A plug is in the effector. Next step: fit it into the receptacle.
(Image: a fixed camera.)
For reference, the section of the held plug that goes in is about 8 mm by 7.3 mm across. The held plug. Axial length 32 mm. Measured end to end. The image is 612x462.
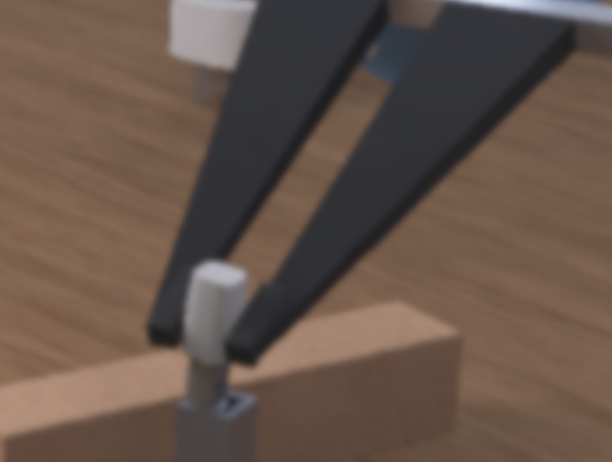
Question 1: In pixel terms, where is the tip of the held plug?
(203, 401)

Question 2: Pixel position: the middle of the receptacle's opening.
(217, 401)

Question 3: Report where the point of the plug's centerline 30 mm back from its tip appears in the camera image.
(219, 281)

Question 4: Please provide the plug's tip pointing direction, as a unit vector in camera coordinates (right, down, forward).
[-0.04, 0.91, 0.41]

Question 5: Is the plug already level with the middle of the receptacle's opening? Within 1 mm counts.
yes

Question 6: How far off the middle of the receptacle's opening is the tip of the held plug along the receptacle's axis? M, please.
0.0006 m

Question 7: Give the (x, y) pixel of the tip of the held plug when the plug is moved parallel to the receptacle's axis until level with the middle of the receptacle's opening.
(203, 403)

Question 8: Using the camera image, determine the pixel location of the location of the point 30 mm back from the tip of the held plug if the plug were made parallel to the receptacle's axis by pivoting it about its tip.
(210, 276)

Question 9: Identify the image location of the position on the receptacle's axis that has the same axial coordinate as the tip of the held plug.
(217, 399)

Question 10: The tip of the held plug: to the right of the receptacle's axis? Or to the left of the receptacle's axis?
left

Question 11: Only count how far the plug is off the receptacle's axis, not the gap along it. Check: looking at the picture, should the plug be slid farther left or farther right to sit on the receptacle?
Farther right

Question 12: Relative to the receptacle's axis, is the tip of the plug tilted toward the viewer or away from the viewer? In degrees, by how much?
away, 4°

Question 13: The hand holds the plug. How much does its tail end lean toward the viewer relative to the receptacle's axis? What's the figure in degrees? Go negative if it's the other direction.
4

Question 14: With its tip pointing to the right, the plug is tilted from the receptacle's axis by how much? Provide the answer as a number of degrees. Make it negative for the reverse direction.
-4

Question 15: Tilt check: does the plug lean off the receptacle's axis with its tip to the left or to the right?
left

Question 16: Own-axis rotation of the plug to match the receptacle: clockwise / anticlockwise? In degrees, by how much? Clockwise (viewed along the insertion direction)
Hard to tell from this view: somewhere between 7° clockwise and 38° anticlockwise. A closer look or another angle would help.

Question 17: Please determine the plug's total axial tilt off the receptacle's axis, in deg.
5°
